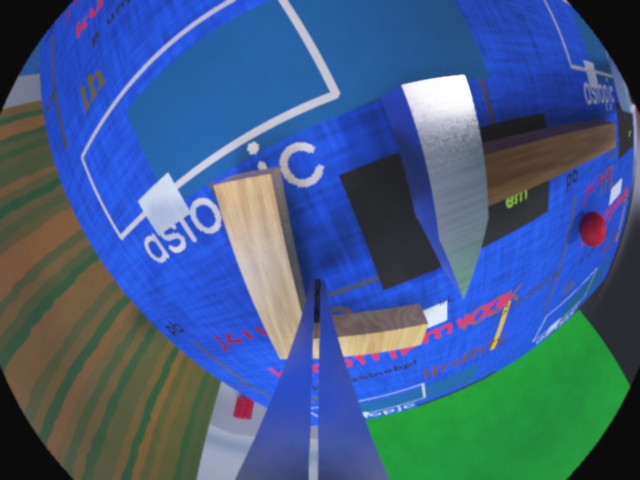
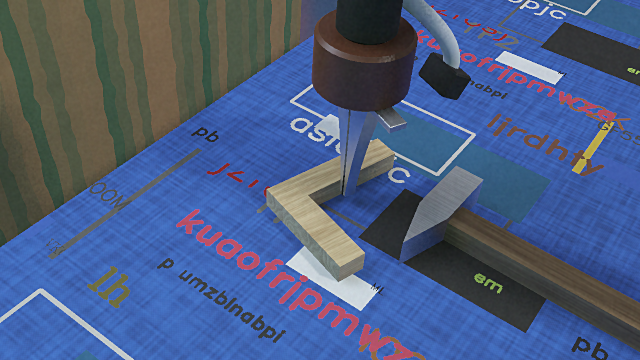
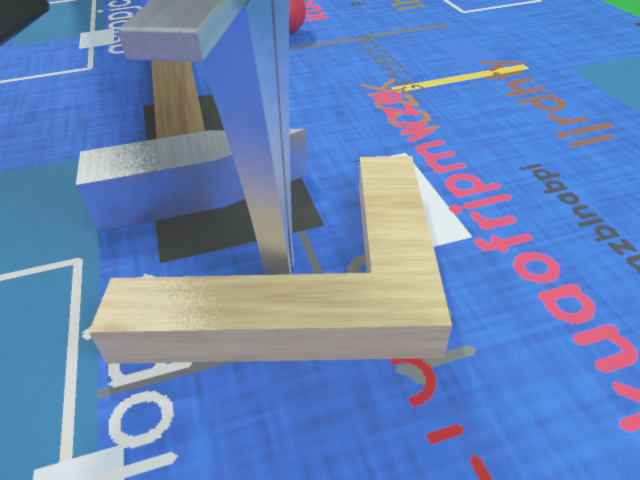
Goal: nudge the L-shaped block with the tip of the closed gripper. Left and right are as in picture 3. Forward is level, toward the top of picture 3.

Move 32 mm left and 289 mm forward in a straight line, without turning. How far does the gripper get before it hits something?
About 64 mm
